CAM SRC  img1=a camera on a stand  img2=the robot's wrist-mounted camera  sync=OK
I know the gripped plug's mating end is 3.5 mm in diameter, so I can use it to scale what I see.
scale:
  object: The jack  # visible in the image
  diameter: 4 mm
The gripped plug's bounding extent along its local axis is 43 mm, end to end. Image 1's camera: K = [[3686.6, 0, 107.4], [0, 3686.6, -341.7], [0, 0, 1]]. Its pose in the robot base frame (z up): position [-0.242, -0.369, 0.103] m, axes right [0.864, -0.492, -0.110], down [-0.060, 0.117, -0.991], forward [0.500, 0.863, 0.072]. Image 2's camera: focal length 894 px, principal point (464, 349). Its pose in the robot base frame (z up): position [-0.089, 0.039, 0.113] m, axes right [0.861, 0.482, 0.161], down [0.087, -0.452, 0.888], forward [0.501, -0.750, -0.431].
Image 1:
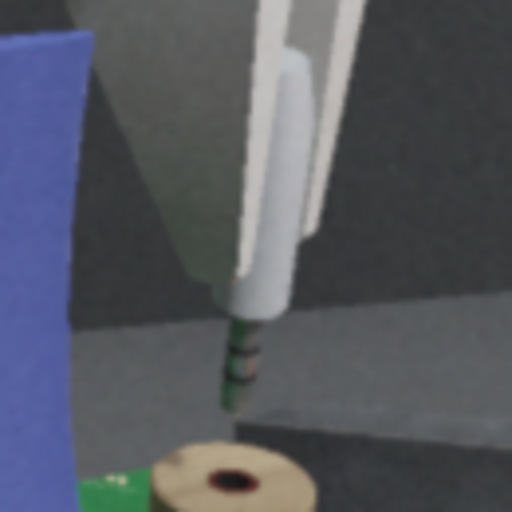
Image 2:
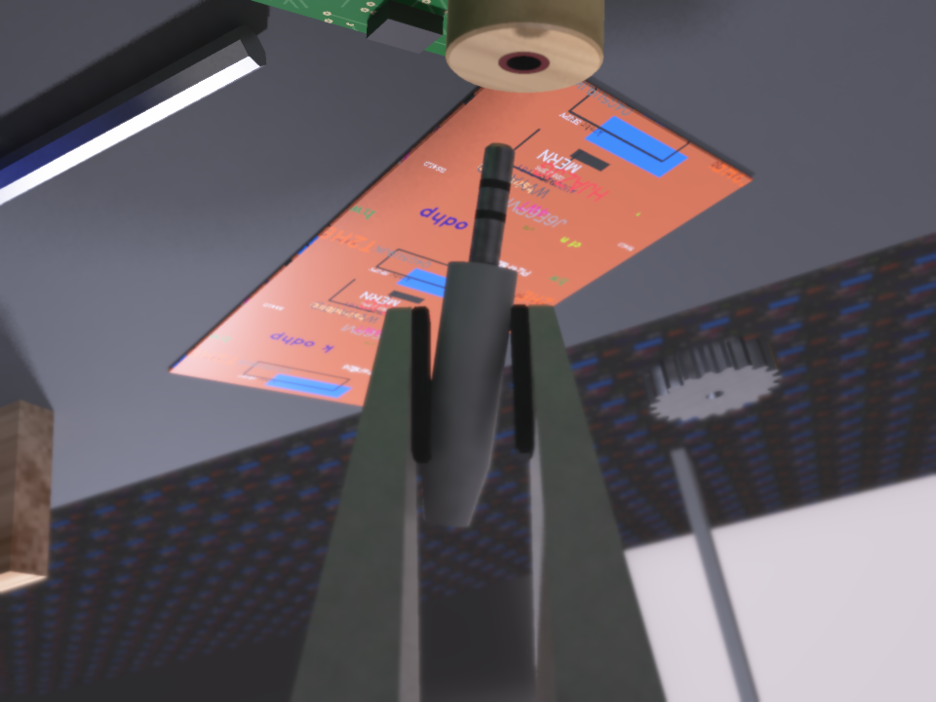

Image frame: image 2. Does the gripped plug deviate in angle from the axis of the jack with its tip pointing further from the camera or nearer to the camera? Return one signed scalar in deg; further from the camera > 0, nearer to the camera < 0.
-5

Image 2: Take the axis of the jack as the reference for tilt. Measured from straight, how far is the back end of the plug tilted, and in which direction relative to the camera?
5°, away from the camera

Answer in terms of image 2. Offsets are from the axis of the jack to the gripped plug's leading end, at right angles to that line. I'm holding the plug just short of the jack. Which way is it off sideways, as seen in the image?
Left.

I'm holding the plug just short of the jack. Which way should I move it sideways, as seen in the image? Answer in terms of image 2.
Right.

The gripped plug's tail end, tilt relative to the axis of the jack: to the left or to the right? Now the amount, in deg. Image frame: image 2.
left, 6°

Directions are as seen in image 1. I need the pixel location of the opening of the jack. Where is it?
(233, 481)

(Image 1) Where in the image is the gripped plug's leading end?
(234, 408)

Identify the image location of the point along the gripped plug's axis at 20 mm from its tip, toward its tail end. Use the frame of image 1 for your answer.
(256, 249)

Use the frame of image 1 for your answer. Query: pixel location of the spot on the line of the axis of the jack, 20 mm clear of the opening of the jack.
(251, 313)

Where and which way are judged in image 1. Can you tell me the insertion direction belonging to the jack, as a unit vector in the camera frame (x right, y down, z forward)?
[-0.09, 0.96, 0.27]

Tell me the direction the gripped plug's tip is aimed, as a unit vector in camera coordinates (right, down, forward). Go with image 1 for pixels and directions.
[-0.11, 0.91, 0.39]

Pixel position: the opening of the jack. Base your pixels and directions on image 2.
(523, 62)

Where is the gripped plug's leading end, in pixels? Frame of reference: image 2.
(500, 145)

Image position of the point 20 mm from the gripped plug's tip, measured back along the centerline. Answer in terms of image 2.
(475, 320)

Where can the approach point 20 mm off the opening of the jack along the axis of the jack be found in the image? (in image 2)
(518, 234)

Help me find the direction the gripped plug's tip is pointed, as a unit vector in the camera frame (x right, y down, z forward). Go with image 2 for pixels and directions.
[0.14, -0.99, 0.03]

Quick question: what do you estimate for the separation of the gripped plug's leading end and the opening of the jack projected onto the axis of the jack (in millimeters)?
9.8 mm

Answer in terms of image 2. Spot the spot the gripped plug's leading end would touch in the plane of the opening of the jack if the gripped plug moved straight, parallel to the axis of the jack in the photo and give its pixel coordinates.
(503, 63)

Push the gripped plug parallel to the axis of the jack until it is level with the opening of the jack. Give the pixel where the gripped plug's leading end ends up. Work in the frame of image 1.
(225, 490)

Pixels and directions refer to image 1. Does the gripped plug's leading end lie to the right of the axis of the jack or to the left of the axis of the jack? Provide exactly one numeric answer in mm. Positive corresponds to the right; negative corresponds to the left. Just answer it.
-0.7

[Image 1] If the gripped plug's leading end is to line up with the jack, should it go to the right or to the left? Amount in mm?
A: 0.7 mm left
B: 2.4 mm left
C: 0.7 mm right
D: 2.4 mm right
C

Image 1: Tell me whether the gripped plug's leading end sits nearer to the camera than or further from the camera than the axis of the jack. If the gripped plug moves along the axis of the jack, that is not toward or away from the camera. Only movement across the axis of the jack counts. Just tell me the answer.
nearer

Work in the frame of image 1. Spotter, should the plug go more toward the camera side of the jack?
No
